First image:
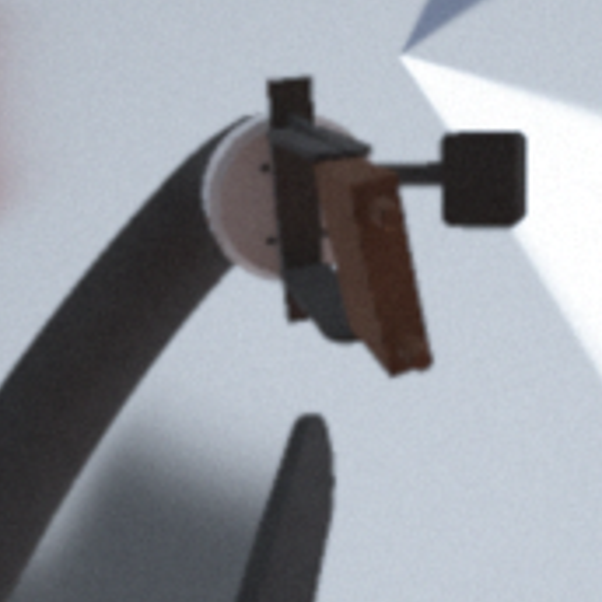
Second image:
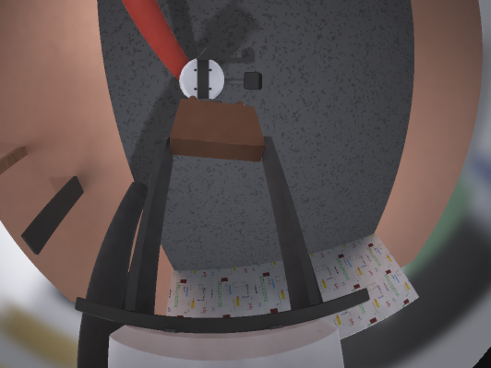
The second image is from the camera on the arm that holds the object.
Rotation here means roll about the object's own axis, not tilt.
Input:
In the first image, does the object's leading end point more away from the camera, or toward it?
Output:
Toward
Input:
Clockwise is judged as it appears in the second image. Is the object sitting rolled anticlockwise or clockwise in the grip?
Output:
Clockwise
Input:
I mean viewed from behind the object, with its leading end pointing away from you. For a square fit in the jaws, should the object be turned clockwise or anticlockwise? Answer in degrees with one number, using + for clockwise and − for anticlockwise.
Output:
-8
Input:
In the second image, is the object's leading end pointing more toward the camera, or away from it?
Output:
Away
